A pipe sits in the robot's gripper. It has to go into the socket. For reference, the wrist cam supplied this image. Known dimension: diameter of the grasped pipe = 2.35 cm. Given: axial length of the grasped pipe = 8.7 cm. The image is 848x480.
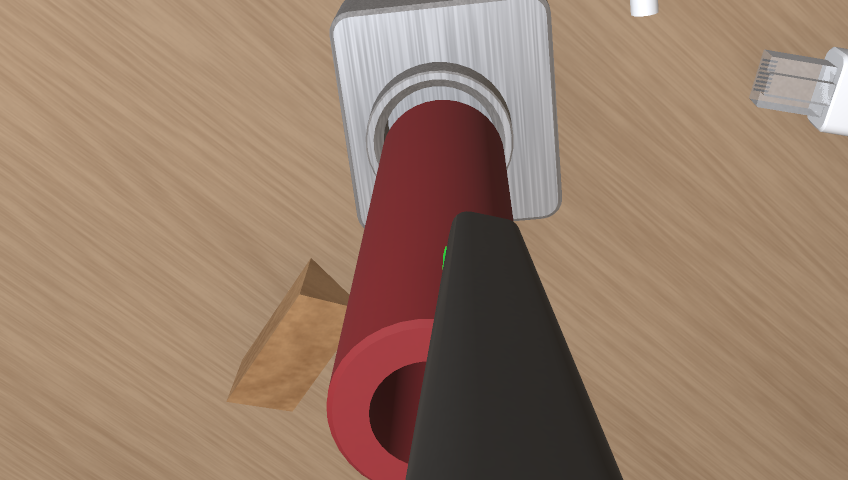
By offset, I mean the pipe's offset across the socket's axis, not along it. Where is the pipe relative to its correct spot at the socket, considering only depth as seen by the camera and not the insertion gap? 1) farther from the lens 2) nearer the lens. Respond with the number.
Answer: 2

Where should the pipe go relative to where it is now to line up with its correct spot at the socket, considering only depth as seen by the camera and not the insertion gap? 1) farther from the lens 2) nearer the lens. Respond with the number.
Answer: 1

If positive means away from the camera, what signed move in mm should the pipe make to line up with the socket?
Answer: +3.9 mm

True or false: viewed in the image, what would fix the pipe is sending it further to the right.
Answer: False

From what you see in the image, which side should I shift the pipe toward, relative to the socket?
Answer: The left
